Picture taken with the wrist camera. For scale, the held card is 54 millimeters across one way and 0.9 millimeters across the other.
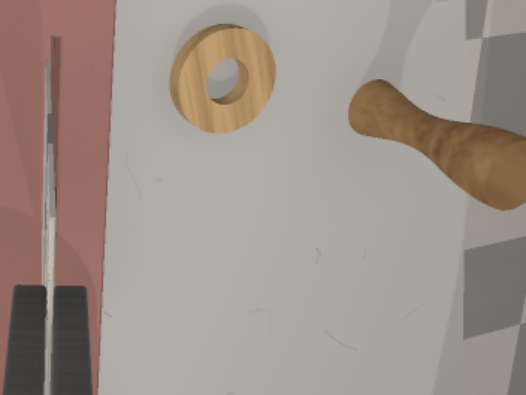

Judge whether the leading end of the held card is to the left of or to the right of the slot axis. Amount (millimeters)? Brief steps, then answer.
Tip at (45,163), slot at (54,143)
Gap along the axis ≈ 6.4 mm
Pushed straight in, it lands at (45,153)
Its miss has a component of 8.8 px to the left
Scale that way ≈ 3.9 px/mm
Offset = 8.8 / 3.9 = 2.3 mm
So: Left, 2.3 mm
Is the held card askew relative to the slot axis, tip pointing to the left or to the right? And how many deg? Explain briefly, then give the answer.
Tip at (45,163)
50 mm back along its center line: (47,261)
If it were straight, that would be at (40,260)
The difference has a component of 6.4 px to the right
At about 5.15 px/mm, that's 6.4 / 5.15 = 1.2 mm
Its rear end leans asin(1.2 / 50) = 1° that way, so its tip points to the left
So: Left, 1°
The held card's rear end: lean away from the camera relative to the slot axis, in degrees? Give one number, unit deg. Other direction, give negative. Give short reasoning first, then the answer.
If it were straight, the held card would be seen about 22° from end-on
It's seen about 22° from end-on
Its rear end leans 22 - 22 = 0°
So: 0
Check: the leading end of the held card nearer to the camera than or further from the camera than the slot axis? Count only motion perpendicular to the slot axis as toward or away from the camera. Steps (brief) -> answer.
Tip at (45,163), slot at (54,143)
Gap along the axis ≈ 6.4 mm
Pushed straight in, it lands at (45,153)
Its miss has a component of 10.8 px further from the camera
Scale that way ≈ 3.65 px/mm
Offset = 10.8 / 3.65 = 3.0 mm
So: Further
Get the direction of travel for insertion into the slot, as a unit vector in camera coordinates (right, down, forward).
[-0.01, -0.34, 0.94]
